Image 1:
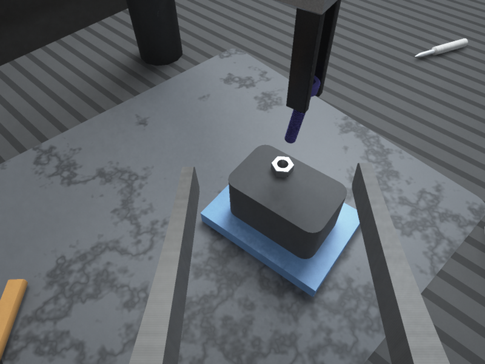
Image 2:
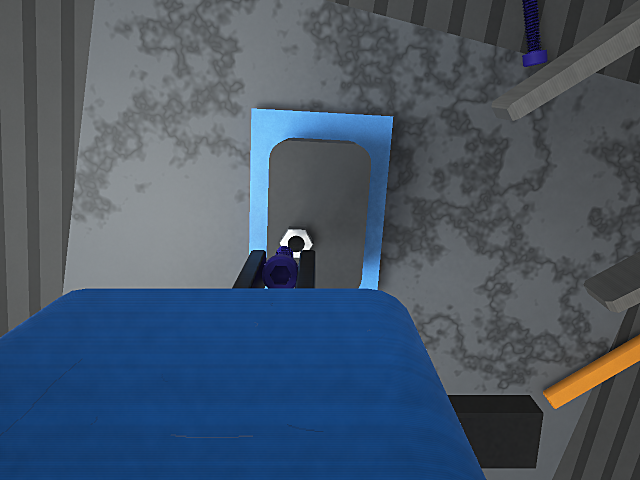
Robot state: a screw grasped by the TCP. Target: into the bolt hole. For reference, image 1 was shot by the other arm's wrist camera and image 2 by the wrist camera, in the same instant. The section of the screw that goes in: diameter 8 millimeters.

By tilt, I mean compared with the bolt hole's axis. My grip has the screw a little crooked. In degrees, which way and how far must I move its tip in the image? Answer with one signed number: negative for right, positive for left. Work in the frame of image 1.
-7°

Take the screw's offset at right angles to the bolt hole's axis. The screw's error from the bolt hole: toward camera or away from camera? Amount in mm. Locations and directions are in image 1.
Away from camera, 3.0 mm.

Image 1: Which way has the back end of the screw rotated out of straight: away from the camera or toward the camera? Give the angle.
Toward the camera, 7°

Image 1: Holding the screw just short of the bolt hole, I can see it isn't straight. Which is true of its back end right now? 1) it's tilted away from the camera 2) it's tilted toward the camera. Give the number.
2

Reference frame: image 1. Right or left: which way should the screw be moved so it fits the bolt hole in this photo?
left

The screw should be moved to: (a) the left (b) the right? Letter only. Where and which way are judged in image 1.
a

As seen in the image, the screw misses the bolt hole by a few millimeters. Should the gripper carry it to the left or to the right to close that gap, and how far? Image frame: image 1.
To the left, 3.0 mm
